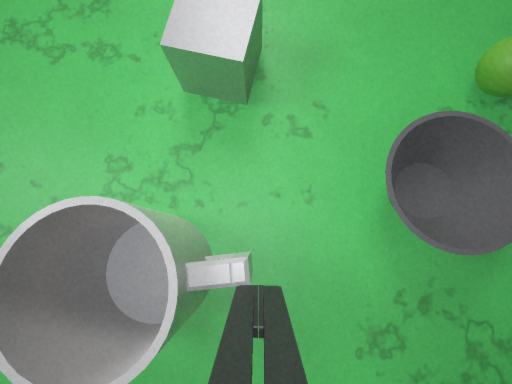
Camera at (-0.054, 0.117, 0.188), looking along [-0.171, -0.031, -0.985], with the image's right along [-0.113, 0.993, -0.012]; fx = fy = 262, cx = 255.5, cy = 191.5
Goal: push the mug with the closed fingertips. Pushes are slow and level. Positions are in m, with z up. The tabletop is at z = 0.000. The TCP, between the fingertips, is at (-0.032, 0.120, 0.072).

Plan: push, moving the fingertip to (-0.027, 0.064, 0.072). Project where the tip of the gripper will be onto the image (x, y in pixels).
(128, 286)

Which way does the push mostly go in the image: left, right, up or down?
left

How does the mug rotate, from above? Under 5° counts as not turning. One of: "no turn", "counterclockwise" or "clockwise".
no turn

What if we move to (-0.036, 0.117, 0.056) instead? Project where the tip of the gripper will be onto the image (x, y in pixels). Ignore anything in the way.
(255, 274)

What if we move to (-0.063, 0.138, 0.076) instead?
(311, 220)
